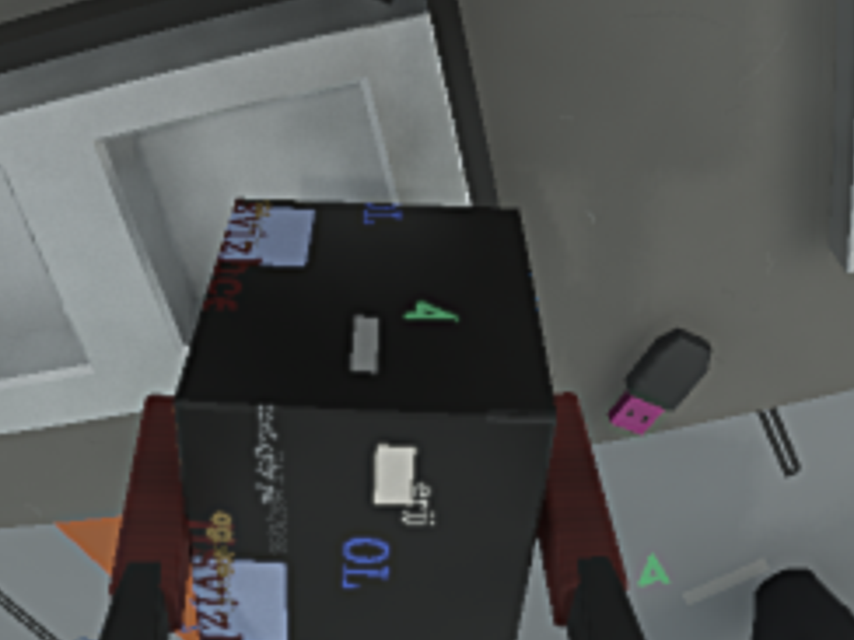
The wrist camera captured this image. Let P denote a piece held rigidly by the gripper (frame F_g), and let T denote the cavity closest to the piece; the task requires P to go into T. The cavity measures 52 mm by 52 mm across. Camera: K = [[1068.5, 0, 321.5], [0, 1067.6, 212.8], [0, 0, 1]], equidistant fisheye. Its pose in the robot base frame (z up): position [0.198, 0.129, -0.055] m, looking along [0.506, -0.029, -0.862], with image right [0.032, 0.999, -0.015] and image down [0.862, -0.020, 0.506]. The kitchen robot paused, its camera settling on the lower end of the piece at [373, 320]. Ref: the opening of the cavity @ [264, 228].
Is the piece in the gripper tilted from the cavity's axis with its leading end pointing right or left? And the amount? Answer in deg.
Right, 3°
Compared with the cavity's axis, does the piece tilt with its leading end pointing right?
Yes
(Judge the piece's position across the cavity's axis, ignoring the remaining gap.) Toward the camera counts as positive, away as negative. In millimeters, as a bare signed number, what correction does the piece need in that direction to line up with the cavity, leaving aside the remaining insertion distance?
2
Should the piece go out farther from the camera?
No
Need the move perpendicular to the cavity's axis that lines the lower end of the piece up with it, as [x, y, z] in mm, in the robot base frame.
[-3.5, -21.3, 0.0]
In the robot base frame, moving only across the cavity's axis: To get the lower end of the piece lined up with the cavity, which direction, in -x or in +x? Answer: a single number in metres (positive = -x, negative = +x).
0.003
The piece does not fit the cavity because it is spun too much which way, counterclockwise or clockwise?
clockwise
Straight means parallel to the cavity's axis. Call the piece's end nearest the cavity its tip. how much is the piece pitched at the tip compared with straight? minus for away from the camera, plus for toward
-2°
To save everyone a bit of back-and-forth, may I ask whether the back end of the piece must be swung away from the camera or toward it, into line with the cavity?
Away
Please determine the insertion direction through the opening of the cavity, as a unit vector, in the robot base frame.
[0.00, 0.00, -1.00]
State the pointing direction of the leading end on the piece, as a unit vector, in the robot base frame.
[0.05, 0.06, -1.00]
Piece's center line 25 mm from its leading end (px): [368, 404]
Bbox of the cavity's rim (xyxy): [102, 85, 416, 351]
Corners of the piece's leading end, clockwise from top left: [240, 199], [514, 209], [491, 425], [249, 415]
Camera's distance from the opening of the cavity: 21.6 cm
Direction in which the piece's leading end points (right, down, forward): [0.07, -0.47, 0.88]
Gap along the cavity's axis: 0.027 m
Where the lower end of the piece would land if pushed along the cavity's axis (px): [370, 241]
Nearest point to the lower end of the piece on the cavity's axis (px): [255, 306]
